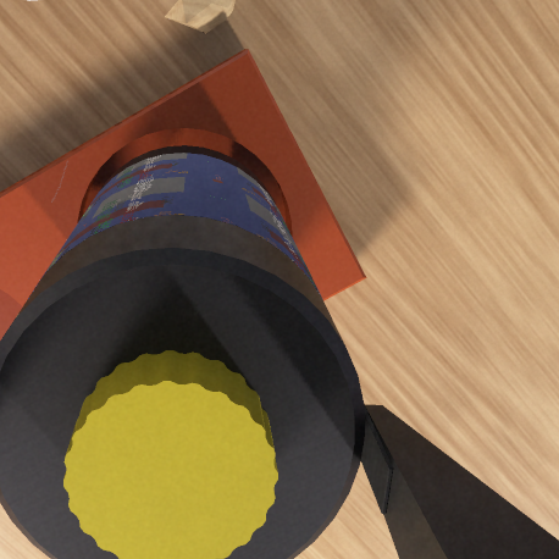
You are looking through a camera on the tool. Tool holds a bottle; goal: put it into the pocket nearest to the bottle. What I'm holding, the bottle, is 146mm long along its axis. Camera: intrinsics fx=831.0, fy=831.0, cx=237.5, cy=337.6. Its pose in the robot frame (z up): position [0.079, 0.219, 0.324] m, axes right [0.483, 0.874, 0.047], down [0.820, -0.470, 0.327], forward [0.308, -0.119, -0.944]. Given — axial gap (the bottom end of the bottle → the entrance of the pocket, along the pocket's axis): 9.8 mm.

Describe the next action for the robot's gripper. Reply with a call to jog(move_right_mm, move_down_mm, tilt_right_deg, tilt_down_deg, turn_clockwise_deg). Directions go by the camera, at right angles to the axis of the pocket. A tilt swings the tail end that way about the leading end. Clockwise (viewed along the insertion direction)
jog(0.0, -0.1, 0, 0, 0)
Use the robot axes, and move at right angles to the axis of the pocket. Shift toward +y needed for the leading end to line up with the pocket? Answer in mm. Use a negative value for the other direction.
0
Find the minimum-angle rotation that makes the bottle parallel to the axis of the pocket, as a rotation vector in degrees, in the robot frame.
[0, 0, 0]
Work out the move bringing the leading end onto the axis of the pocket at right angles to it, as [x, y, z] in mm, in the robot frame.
[-0.1, 0.0, 0.0]
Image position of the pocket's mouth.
(185, 238)
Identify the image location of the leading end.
(185, 245)
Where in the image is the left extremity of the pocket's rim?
(77, 239)
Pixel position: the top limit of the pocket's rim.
(183, 128)
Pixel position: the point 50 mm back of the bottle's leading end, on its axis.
(182, 291)
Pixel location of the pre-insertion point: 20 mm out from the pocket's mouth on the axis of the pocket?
(184, 253)
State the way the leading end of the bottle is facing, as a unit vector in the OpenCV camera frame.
[-0.05, -0.33, 0.94]
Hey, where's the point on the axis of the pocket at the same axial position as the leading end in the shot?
(185, 245)
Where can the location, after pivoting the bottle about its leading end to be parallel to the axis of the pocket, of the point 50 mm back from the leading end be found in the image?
(182, 290)
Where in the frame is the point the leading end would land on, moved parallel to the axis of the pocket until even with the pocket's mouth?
(185, 238)
